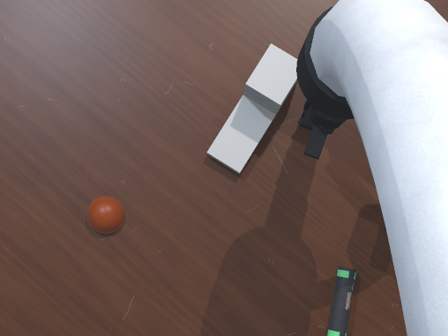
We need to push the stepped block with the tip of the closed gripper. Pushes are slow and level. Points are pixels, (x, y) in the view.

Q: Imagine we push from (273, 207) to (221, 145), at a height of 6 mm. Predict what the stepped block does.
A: It slides, and turns clockwise by about 30° (seen from above).
